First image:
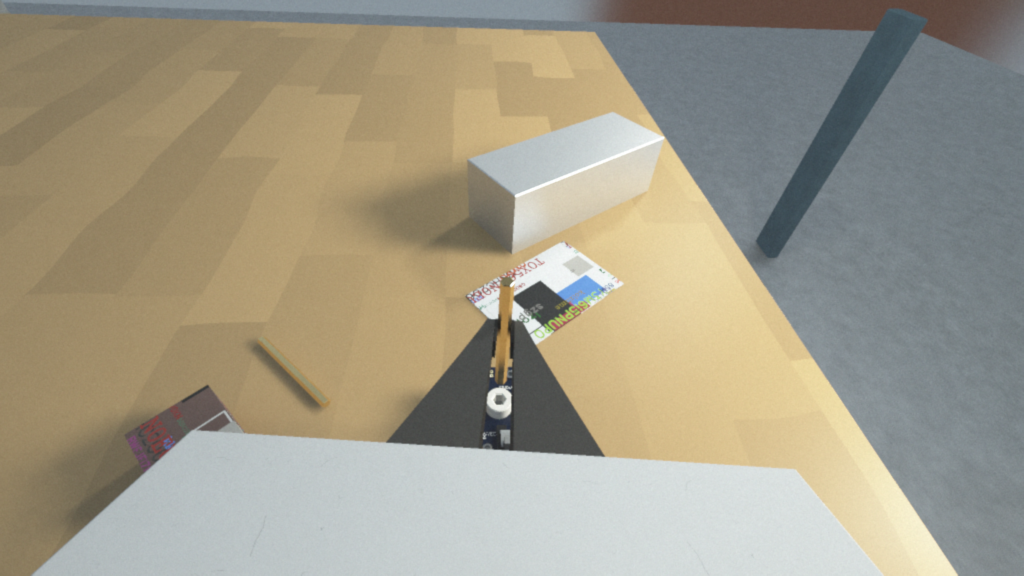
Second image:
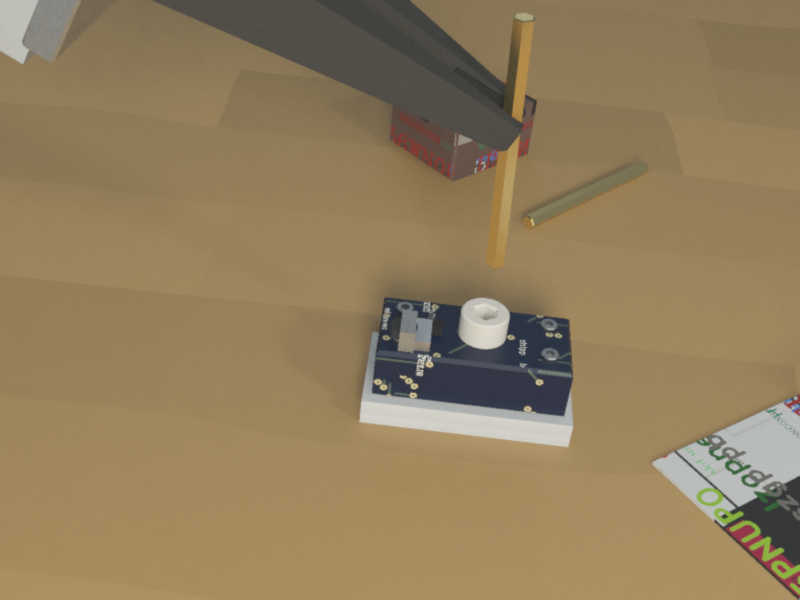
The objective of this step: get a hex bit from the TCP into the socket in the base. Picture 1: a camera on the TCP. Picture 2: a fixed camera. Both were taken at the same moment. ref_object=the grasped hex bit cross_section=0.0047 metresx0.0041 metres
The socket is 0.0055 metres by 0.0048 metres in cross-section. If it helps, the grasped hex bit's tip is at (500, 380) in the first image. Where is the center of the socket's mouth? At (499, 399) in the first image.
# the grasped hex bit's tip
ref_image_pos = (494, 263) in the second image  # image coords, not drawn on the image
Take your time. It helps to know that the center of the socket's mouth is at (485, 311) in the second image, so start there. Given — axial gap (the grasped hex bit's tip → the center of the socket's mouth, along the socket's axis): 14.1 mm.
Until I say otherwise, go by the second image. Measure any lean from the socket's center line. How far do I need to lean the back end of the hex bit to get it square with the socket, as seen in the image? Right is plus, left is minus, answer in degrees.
2°

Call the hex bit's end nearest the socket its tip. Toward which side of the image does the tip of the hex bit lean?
Right

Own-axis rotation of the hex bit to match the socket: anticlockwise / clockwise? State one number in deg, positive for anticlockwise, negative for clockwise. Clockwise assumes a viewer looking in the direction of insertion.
6
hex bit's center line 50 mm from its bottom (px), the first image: (506, 300)
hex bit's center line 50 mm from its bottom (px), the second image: (519, 60)
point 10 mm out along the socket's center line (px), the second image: (491, 277)
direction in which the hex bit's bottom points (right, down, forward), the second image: [-0.05, 0.80, 0.60]
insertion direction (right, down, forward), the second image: [-0.09, 0.80, 0.60]
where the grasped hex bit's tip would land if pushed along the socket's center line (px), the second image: (486, 312)
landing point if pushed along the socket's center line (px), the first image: (499, 398)

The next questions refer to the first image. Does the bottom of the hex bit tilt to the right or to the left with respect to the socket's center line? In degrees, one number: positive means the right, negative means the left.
-1
